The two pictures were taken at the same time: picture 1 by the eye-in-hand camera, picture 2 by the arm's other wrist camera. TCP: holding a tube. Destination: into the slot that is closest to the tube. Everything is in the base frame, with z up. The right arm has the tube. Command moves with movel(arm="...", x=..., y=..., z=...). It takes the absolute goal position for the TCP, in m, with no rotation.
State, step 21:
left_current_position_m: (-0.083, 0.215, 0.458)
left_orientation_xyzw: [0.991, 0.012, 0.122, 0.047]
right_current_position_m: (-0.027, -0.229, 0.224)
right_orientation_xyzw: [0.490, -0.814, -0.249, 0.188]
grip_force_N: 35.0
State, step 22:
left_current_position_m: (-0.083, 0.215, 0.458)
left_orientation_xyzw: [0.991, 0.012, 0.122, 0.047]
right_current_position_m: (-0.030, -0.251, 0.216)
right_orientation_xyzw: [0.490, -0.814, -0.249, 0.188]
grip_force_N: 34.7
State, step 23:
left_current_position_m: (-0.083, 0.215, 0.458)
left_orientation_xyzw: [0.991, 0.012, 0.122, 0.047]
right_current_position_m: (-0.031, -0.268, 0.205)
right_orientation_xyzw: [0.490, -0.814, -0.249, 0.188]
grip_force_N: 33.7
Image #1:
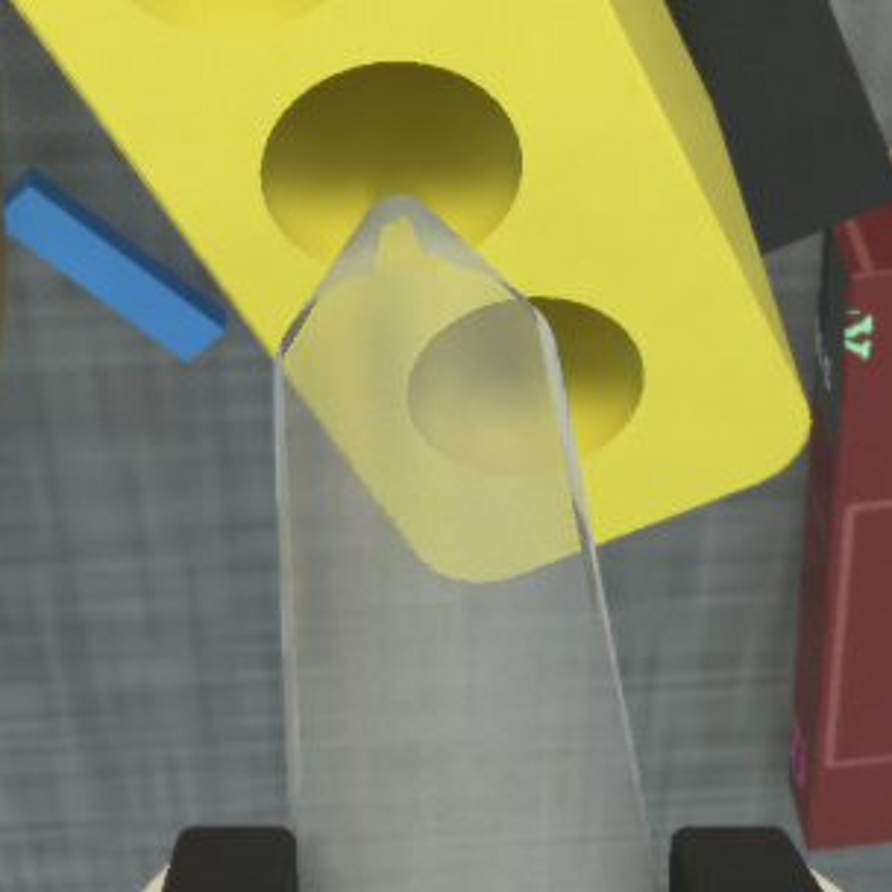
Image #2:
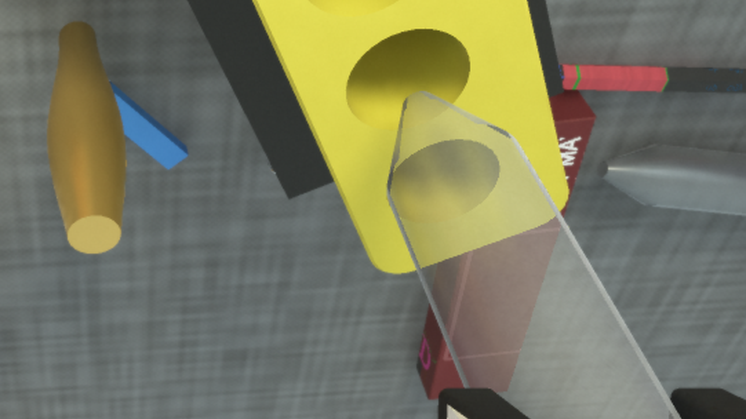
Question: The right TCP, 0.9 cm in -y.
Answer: movel(arm="right", x=-0.031, y=-0.277, z=0.205)
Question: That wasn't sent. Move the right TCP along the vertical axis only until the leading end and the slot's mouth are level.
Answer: movel(arm="right", x=-0.031, y=-0.268, z=0.198)
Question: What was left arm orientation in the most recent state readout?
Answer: [0.991, 0.012, 0.122, 0.047]
